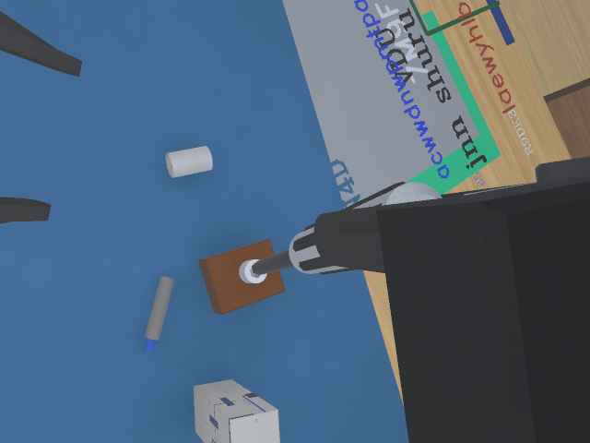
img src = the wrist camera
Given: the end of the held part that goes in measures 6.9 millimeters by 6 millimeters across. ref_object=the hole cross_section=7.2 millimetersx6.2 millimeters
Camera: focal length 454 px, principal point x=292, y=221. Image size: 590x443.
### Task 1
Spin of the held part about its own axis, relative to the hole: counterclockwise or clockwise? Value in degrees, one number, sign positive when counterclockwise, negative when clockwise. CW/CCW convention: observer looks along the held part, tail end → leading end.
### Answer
-6
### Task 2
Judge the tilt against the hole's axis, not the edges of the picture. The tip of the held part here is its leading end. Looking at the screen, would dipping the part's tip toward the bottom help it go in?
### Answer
No
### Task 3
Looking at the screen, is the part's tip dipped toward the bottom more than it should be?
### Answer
Yes
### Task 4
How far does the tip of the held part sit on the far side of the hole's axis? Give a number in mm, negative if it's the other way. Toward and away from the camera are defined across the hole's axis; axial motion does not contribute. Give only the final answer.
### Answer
-2.6
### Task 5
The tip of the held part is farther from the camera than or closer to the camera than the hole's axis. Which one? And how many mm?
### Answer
closer, 2.6 mm
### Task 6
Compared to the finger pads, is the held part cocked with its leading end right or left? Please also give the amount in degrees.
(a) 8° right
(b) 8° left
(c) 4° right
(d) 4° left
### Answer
a
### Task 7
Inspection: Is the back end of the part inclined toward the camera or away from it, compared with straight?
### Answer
The back end is inclined 8° toward the camera.
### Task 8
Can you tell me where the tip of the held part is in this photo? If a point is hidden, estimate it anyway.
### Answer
x=258, y=268
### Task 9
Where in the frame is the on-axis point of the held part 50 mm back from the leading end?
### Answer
x=285, y=259
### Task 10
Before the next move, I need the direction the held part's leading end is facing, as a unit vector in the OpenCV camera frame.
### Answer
[-0.28, 0.16, 0.95]
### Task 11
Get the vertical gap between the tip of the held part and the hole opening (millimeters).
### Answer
10.3 mm
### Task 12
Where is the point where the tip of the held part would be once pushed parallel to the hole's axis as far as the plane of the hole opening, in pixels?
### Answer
x=251, y=268
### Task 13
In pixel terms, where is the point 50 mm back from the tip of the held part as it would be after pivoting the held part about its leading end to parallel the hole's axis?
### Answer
x=303, y=264
